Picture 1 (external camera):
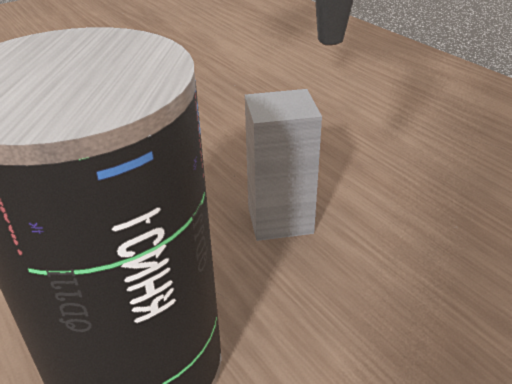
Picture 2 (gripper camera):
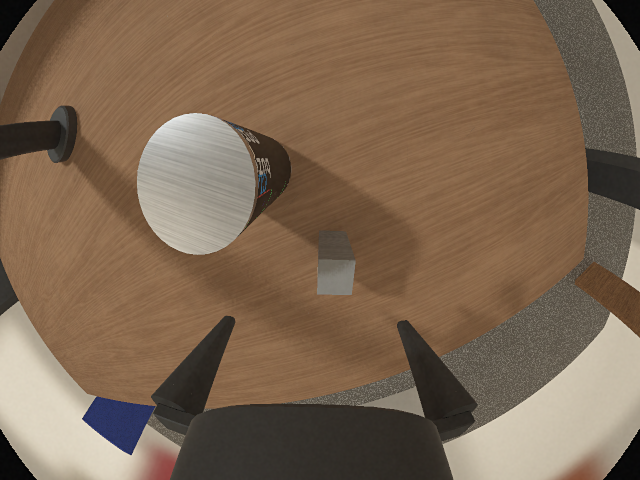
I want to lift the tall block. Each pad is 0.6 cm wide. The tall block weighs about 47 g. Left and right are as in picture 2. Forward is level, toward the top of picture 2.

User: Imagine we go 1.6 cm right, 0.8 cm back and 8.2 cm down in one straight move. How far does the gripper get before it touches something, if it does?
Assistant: All the way
